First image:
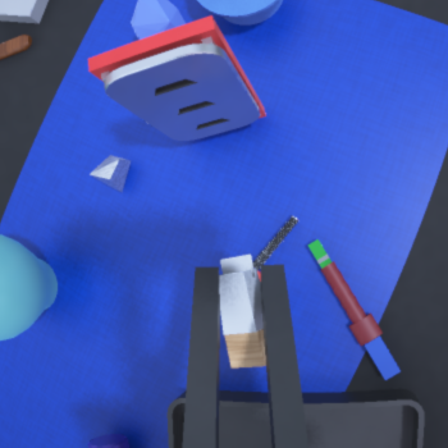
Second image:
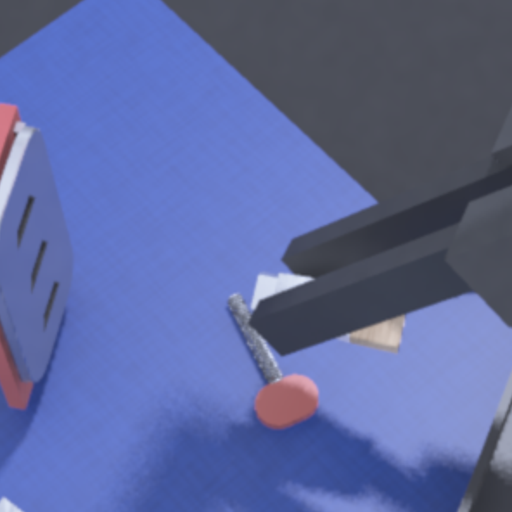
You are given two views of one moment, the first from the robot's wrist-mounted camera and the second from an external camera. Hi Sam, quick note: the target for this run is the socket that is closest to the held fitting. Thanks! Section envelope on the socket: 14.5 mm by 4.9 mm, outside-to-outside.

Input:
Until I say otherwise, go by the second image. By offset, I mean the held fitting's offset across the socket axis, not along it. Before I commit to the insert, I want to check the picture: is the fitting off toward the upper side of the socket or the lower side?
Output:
It's off toward the upper side in the picture.
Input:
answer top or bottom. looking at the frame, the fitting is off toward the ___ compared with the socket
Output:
top
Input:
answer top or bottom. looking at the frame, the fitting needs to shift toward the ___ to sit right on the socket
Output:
bottom
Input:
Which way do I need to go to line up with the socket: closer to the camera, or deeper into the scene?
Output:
Closer to the camera.
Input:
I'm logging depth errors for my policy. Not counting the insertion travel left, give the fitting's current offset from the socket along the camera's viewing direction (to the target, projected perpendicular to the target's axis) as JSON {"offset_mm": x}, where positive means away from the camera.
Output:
{"offset_mm": 1.2}
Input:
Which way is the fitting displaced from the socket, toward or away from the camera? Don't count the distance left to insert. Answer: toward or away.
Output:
away
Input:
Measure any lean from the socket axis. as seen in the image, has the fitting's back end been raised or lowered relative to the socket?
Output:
it's been lowered.
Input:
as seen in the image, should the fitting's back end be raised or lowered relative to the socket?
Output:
it should be raised.
